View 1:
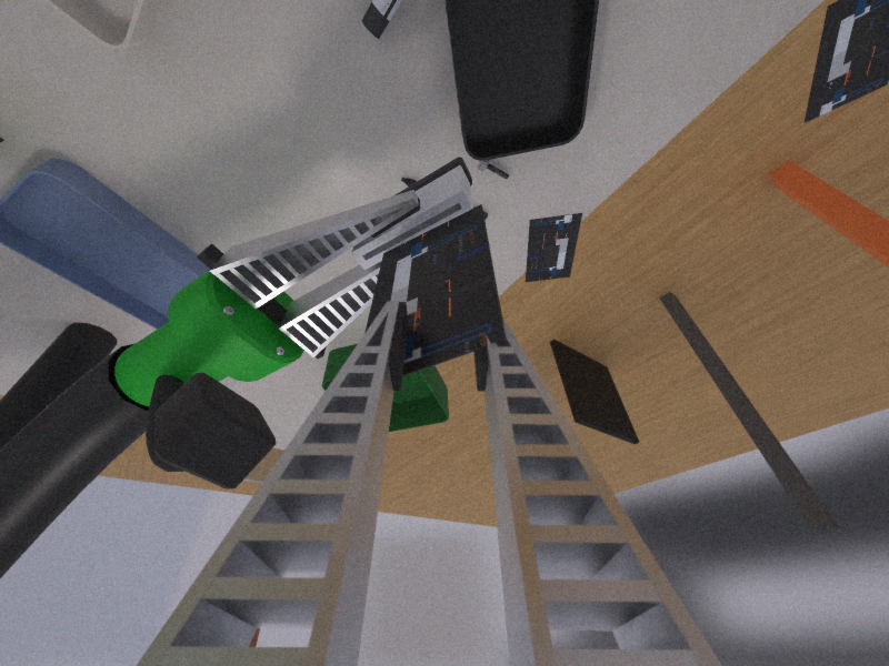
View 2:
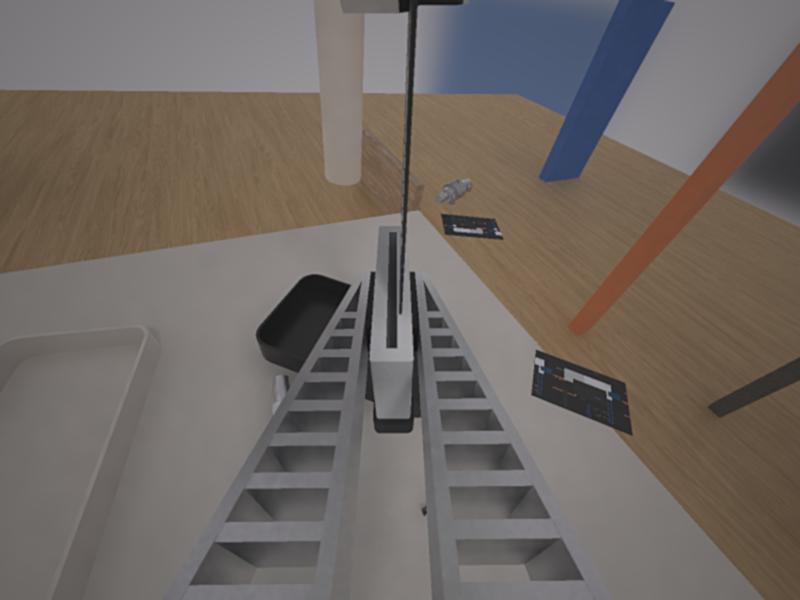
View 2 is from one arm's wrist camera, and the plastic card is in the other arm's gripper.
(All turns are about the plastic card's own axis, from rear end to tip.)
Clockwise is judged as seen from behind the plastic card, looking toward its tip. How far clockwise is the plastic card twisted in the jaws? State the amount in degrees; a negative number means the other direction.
-28
